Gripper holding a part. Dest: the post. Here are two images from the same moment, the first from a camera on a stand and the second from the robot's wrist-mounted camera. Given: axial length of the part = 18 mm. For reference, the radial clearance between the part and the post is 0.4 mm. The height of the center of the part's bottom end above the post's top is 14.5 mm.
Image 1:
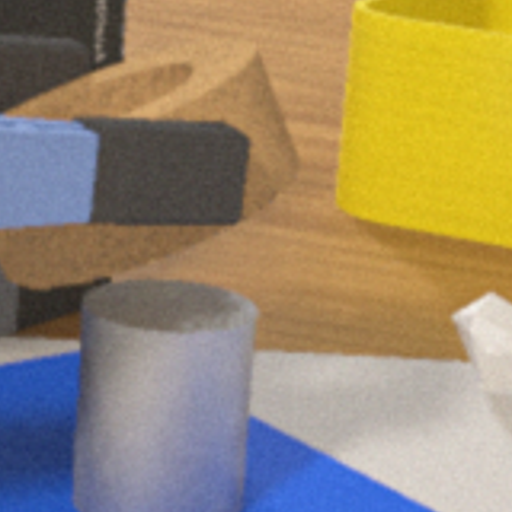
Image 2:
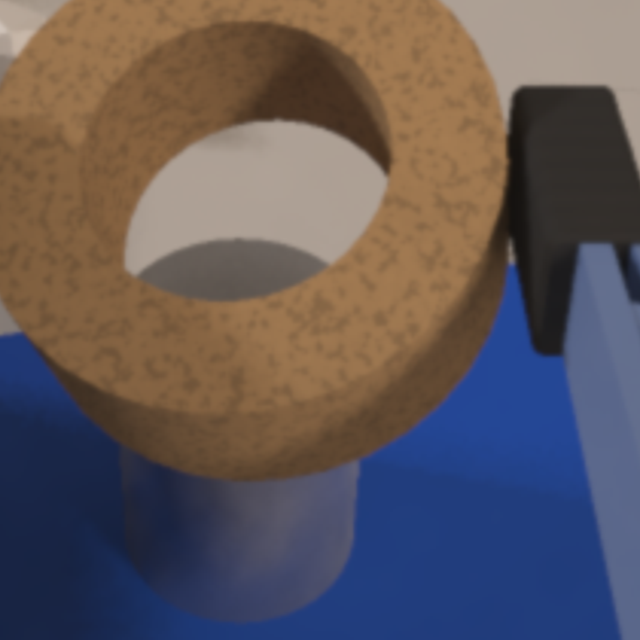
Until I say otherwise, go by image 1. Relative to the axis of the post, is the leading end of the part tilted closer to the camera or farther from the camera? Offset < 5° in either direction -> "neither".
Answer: neither
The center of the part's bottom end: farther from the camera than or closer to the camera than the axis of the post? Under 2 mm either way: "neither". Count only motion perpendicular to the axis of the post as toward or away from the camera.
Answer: Closer
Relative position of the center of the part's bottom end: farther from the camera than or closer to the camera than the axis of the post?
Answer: Closer
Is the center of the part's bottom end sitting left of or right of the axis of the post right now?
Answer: Left
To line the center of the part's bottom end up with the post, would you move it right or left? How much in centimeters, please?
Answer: Right, 0.32 cm
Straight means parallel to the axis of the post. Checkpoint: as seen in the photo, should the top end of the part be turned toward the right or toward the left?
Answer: right
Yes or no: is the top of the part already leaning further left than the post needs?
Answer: yes
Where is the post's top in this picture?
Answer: (170, 305)
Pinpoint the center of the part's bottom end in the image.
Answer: (153, 216)
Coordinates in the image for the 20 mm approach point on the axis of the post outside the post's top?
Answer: (178, 174)
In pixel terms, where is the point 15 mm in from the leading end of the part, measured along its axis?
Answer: (113, 120)
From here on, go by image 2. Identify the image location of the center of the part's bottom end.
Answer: (264, 245)
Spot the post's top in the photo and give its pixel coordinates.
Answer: (240, 323)
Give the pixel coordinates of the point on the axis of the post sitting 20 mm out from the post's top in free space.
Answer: (241, 167)
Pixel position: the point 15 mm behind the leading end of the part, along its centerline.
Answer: (238, 171)
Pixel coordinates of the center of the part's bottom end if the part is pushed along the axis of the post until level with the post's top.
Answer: (262, 356)
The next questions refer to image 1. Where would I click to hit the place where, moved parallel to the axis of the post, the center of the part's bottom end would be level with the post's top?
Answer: (147, 311)
